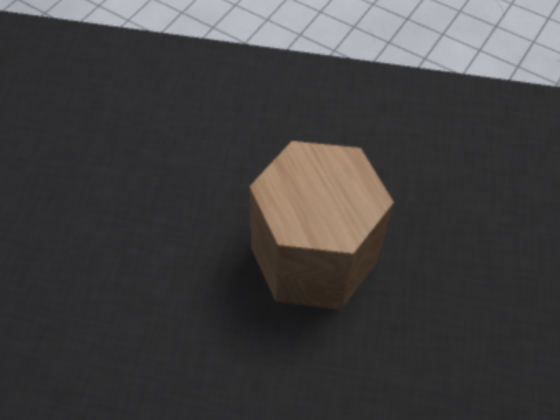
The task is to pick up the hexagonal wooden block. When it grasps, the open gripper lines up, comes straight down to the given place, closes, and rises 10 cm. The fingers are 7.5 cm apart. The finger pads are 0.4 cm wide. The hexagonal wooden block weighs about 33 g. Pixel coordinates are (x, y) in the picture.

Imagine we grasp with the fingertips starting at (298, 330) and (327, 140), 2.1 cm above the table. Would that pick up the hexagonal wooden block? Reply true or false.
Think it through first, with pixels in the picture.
Way in: clear.
The fingers overlap it by 2.0 cm from their tips.
Width at the pads: 3.9 cm
Once gripped, the pads press on it head-on.
Weight: about 33 g
Center of mass: (316, 227), 0.1 cm horizontally from the middle of where it's gripped
The pads can hold that.
Answer: true
